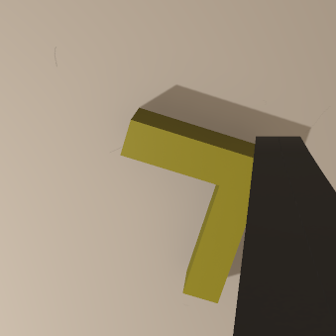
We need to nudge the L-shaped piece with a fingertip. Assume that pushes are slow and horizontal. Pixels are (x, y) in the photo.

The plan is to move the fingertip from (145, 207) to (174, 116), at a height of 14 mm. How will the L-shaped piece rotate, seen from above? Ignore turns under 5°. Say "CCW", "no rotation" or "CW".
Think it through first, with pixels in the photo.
In the photo, it goes mostly up.
The center of mass is at (207, 191).
The push's line passes left of the center of mass.
Pushing up, left of the center of mass, turns it clockwise.
Answer: CW
